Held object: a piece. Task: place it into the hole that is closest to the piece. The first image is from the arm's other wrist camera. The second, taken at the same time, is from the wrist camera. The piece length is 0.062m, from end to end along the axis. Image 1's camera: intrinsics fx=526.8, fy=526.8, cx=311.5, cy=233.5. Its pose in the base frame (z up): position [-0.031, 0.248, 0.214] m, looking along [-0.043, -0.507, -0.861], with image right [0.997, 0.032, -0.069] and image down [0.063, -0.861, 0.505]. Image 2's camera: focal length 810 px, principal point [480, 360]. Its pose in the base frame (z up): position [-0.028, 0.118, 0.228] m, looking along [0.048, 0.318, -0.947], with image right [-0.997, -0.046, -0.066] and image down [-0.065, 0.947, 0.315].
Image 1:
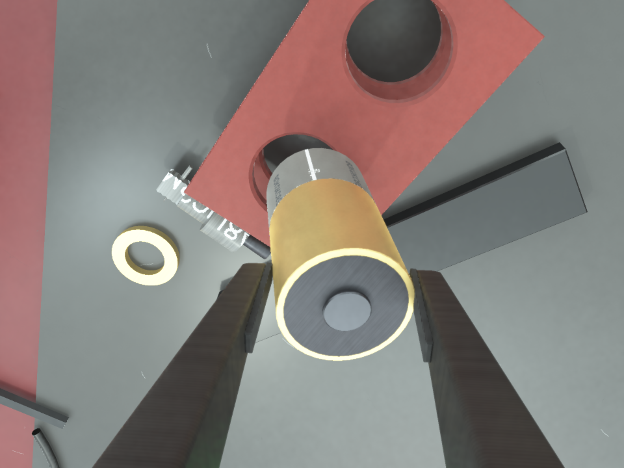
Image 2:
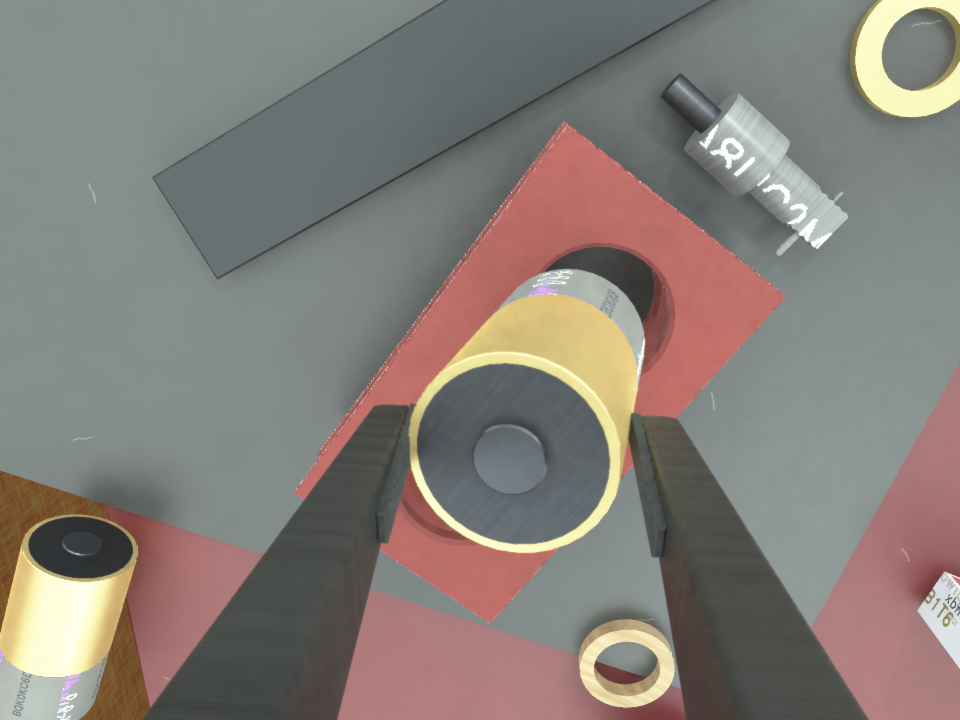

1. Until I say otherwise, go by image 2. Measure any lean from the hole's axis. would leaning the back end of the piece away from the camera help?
yes
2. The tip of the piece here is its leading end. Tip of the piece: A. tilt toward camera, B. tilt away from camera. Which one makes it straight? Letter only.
A
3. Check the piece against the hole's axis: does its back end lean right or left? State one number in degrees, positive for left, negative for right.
10
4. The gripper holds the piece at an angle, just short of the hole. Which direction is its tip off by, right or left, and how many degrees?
Right, 10 degrees
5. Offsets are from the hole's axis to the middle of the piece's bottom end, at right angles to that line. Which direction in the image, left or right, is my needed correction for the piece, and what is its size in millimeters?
Right, 7.6 mm
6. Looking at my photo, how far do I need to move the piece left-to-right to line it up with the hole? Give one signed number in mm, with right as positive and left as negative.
+7.6 mm
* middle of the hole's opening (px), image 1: [298, 180]
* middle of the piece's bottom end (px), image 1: [316, 194]
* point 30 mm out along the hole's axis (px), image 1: [289, 220]
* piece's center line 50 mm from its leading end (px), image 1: [339, 281]
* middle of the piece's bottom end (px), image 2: [568, 342]
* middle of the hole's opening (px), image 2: [597, 318]
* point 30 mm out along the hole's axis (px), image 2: [608, 358]
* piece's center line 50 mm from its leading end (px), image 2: [524, 429]
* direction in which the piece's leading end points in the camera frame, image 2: [0.24, -0.30, 0.92]
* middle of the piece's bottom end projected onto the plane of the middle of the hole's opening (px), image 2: [566, 324]
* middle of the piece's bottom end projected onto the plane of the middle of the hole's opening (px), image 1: [318, 176]
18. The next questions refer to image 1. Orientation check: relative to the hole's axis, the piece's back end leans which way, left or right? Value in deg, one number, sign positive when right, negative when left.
10
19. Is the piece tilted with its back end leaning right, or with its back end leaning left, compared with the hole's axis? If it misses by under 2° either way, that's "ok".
right
